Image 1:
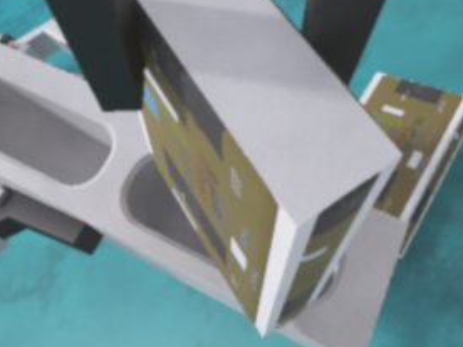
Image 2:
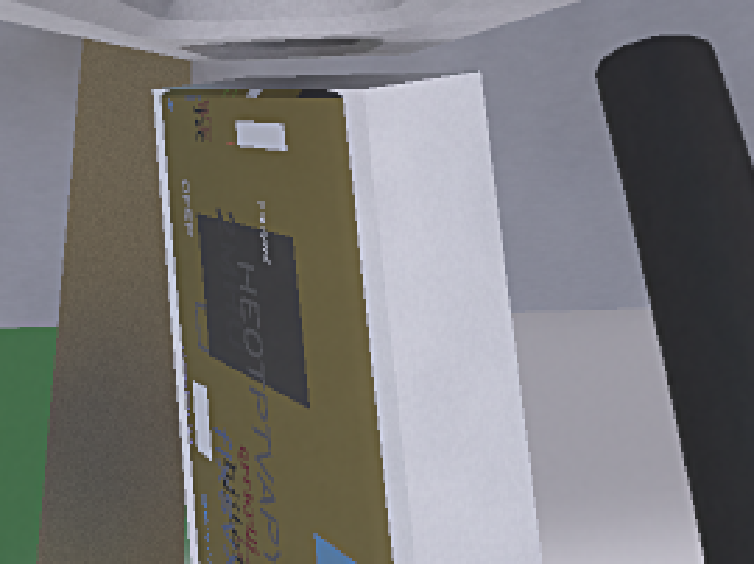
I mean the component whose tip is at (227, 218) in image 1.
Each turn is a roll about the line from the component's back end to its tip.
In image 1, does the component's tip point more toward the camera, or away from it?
Away

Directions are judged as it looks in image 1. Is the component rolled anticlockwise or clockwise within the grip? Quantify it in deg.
31° anticlockwise
